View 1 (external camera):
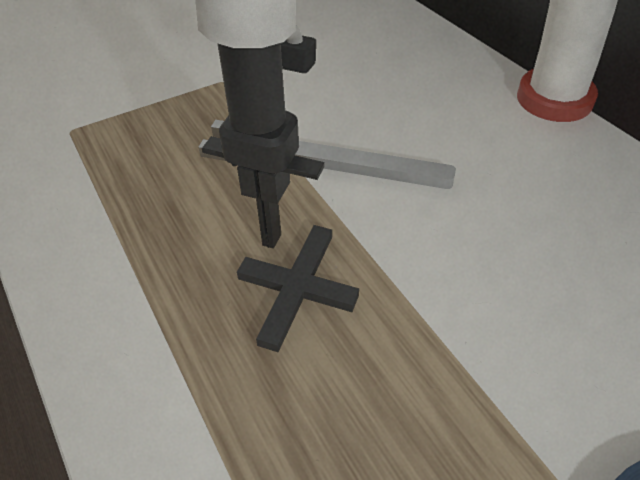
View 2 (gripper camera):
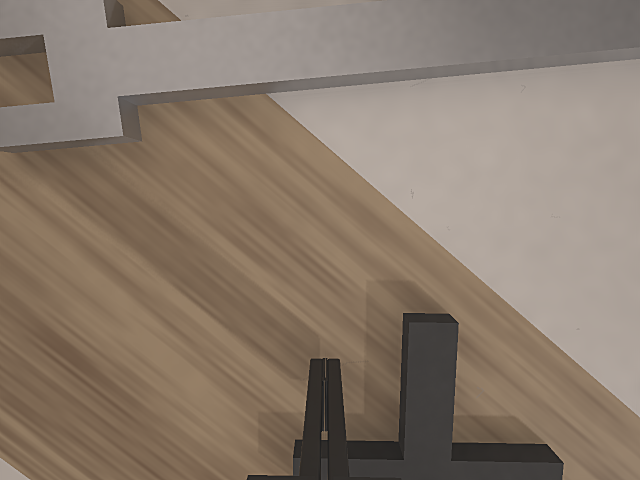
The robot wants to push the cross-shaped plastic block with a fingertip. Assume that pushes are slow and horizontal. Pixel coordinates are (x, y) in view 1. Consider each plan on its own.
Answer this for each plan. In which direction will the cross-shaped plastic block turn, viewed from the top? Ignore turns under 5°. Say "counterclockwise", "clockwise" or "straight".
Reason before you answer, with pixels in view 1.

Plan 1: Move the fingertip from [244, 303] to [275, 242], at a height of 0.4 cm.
Center of mass: [297, 283]
Looking along the push, its line passes 3.8 cm left of the center of mass.
Pushing on the left turns it clockwise.
Answer: clockwise

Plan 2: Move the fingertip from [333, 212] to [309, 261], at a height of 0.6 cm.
Center of mass: [297, 283]
Looking along the push, its line passes 0.1 cm left of the center of mass.
That leaves almost no lever to turn it.
Answer: straight

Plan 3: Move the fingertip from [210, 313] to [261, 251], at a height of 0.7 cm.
Center of mass: [297, 283]
Looking along the push, its line passes 5.0 cm left of the center of mass.
Pushing on the left turns it clockwise.
Answer: clockwise

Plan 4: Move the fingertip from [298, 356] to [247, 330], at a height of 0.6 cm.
Center of mass: [297, 283]
Looking along the push, its line passes 6.4 cm left of the center of mass.
Pushing on the left turns it clockwise.
Answer: clockwise

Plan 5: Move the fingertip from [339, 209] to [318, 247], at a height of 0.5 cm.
Center of mass: [297, 283]
The line of the push goes through the center of mass.
That leaves almost no lever to turn it.
Answer: straight

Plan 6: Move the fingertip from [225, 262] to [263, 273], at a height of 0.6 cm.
Center of mass: [297, 283]
Looking along the push, its line passes 0.1 cm left of the center of mass.
That leaves almost no lever to turn it.
Answer: straight

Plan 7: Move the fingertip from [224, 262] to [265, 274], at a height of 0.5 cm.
Center of mass: [297, 283]
Looking along the push, its line passes 0.1 cm left of the center of mass.
That leaves almost no lever to turn it.
Answer: straight
